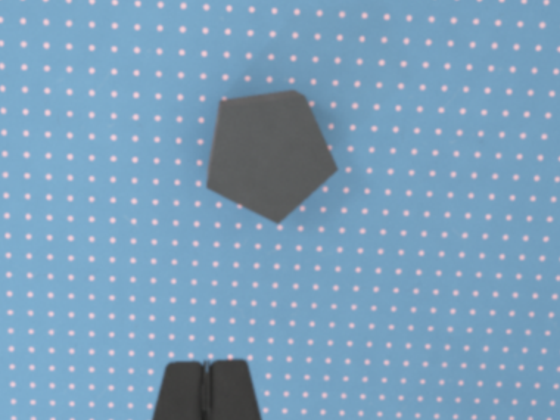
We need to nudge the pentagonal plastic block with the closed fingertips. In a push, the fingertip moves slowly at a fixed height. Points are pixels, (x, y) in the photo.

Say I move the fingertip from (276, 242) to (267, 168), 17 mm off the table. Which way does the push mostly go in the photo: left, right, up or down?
up

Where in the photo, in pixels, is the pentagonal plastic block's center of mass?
(266, 151)

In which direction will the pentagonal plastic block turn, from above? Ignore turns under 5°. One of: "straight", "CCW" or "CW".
straight
